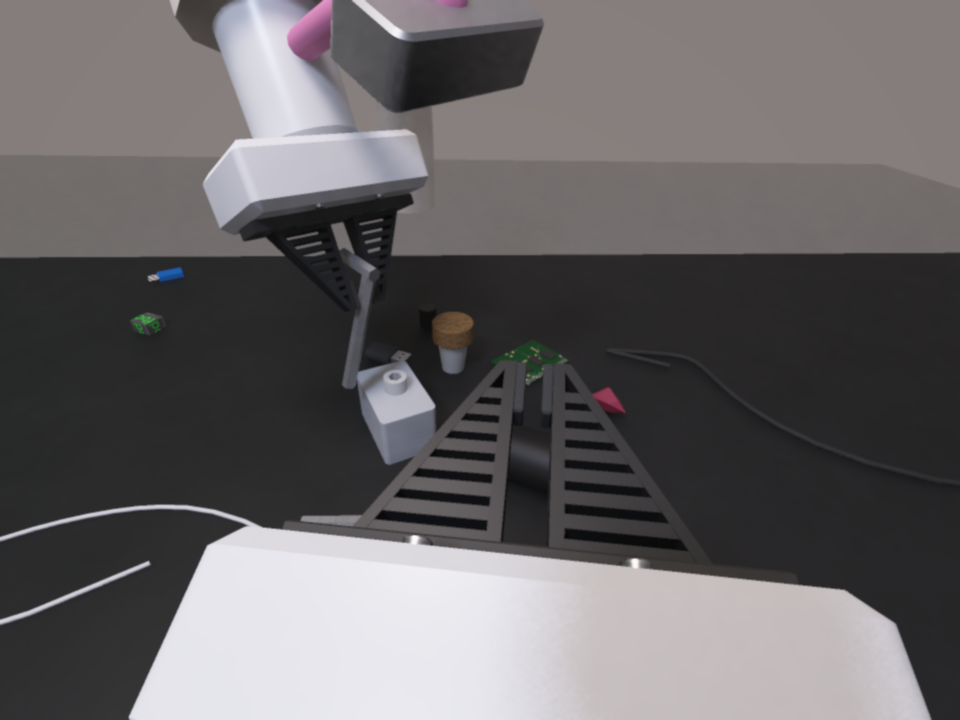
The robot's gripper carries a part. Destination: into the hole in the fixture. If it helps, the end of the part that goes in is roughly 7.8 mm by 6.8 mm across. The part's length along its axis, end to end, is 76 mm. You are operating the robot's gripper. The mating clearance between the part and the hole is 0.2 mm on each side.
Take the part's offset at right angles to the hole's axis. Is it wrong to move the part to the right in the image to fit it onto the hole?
No

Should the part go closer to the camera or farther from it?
Farther

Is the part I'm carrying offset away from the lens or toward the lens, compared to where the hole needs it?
It's offset toward the lens.

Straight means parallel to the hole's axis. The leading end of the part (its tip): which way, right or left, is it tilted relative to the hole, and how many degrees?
Left, 16°

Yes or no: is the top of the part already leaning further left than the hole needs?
no

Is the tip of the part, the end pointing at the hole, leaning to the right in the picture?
No

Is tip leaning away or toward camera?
toward
